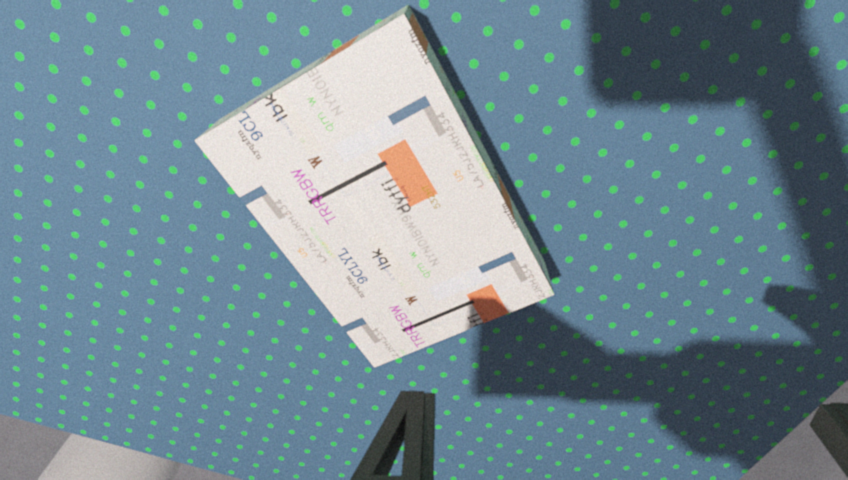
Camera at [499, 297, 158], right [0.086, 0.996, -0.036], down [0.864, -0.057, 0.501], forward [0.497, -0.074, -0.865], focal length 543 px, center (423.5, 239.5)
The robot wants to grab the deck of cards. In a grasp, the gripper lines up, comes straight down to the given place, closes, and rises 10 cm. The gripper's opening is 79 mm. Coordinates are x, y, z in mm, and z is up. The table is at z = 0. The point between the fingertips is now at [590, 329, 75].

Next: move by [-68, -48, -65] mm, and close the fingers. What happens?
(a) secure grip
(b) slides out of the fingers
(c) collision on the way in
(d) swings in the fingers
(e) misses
b
